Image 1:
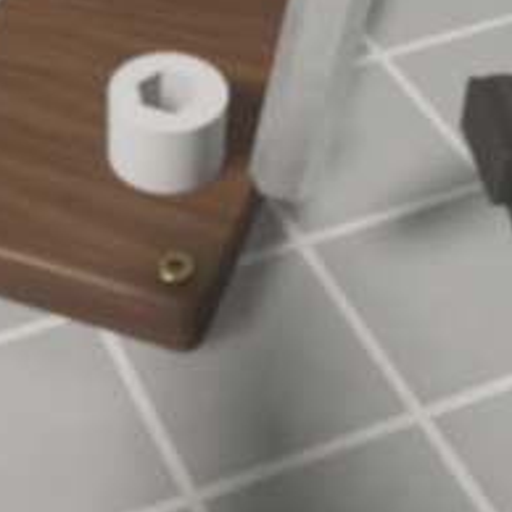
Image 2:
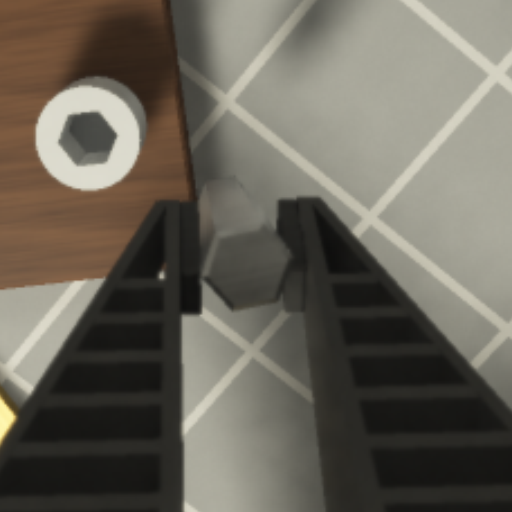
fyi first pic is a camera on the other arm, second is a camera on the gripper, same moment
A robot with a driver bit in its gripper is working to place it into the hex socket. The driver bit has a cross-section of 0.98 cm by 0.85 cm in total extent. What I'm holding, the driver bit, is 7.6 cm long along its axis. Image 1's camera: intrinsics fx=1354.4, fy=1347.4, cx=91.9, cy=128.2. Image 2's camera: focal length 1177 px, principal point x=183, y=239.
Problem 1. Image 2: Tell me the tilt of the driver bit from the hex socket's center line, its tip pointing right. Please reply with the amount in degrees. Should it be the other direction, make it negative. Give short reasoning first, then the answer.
Tip at x=224, y=203
50 mm back along its center line: x=237, y=238
If it were straight, that would be at x=214, y=293
The difference has a component of 22.3 px right
At about 7.95 px/mm, that's 22.3 / 7.95 = 2.8 mm
Its back end leans asin(2.8 / 50) = 3° that way, so its tip points left
=> -3
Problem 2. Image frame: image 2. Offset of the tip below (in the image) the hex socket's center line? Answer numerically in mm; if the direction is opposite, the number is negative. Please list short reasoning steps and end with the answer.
Tip at x=224, y=203, hex socket at x=87, y=138
Gap along the axis ≈ 1.2 mm
Pushed straight in, it lands at x=225, y=201
Its miss has a component of 60.9 px down in the image
Scale that way ≈ 5.85 px/mm
Offset = 60.9 / 5.85 = 10.4 mm
=> +10.4
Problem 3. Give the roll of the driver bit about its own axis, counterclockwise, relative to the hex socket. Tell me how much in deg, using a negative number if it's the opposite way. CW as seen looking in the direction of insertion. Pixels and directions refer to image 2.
+5
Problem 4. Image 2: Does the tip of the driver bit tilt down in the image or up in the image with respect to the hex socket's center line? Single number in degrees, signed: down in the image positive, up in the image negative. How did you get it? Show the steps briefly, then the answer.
Tip at x=224, y=203
50 mm back along its center line: x=237, y=238
If it were straight, that would be at x=214, y=293
The difference has a component of 54.9 px up in the image
At about 7.63 px/mm, that's 54.9 / 7.63 = 7.2 mm
Its back end leans asin(7.2 / 50) = 8° that way, so its tip points down in the image
=> +8
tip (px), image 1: x=283, y=182
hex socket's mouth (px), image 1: x=168, y=91
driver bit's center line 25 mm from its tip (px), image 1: x=321, y=32
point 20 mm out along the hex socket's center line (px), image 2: x=69, y=162
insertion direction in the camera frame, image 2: [0.06, -0.26, 0.96]
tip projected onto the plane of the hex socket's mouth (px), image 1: x=282, y=188
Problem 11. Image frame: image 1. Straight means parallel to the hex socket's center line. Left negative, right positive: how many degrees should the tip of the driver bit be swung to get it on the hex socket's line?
6°
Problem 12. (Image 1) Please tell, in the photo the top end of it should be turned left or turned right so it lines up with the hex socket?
left
